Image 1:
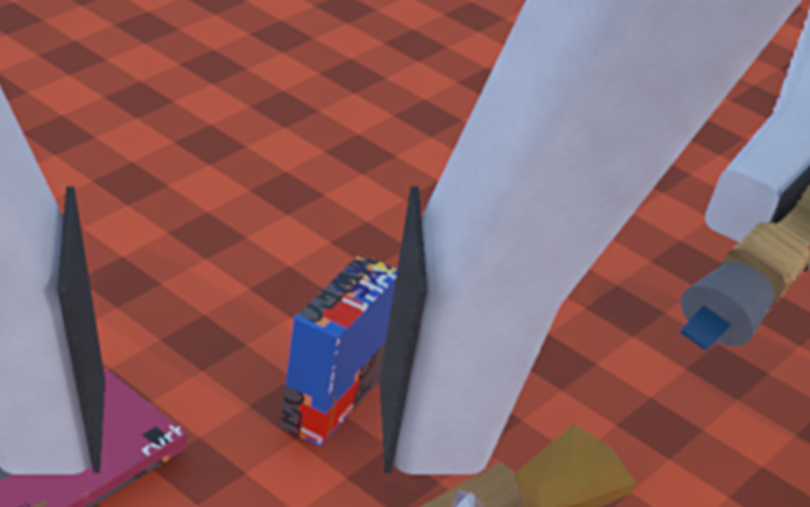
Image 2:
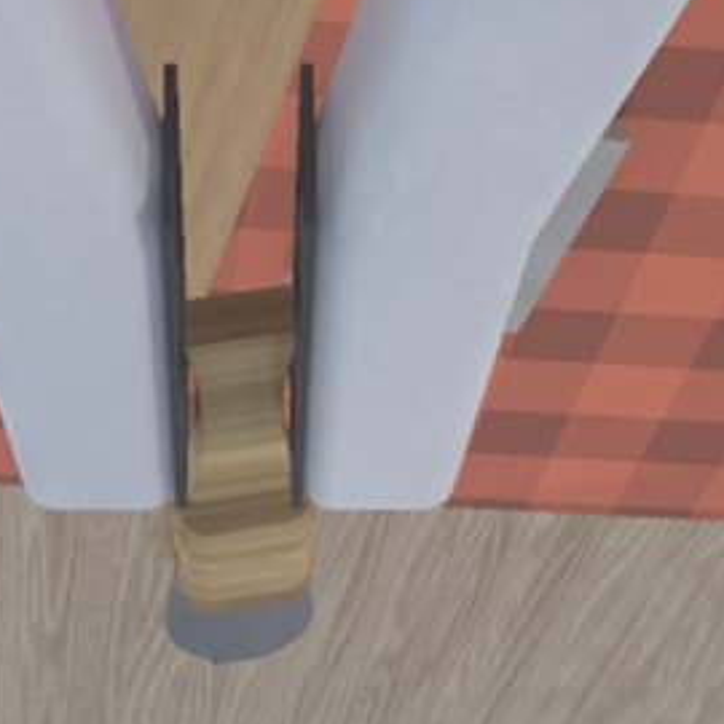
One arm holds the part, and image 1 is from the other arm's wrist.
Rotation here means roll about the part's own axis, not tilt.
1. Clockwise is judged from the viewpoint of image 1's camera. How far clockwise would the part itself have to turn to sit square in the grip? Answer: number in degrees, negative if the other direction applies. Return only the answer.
-10
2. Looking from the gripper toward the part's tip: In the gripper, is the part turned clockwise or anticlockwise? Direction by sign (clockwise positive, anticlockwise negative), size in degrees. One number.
-10
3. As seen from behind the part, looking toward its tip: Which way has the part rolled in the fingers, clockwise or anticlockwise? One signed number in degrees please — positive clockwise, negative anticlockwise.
-10
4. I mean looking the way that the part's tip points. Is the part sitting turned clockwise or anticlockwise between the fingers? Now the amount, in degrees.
anticlockwise, 10°
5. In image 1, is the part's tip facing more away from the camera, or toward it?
toward
